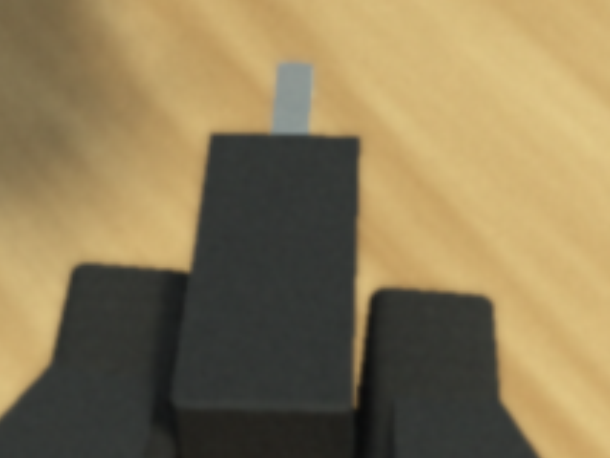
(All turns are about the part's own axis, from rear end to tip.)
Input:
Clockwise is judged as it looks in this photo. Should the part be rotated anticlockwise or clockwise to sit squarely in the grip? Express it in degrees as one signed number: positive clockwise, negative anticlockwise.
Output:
4
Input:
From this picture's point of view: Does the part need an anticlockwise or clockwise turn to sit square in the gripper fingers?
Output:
clockwise
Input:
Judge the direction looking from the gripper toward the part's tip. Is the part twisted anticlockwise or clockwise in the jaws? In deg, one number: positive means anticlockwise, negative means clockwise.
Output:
4
